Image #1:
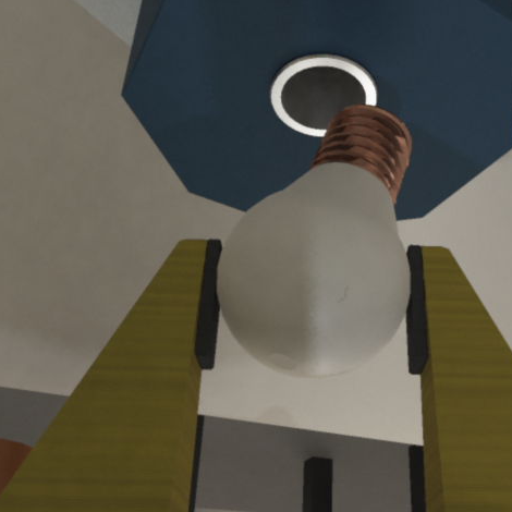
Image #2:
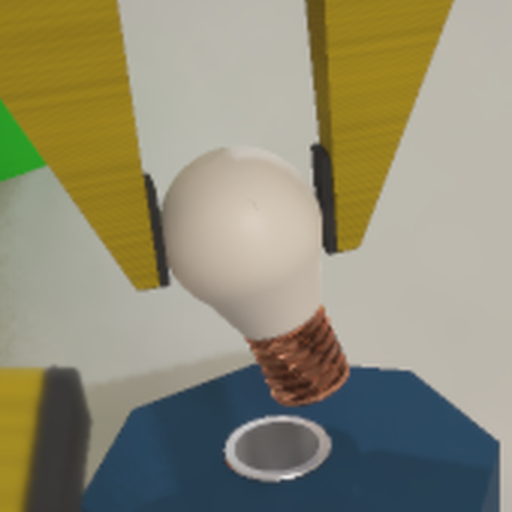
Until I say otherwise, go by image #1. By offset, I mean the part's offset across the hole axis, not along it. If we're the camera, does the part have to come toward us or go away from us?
away from us
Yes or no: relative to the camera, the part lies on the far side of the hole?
No
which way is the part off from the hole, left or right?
right
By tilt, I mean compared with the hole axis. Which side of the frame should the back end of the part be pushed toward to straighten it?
Right
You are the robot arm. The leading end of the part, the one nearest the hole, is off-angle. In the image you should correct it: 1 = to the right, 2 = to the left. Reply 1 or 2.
2
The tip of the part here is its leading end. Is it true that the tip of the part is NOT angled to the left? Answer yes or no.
yes
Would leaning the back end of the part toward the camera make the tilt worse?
Yes
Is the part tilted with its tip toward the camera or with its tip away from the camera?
It's tilted 8° with its tip away from the camera.
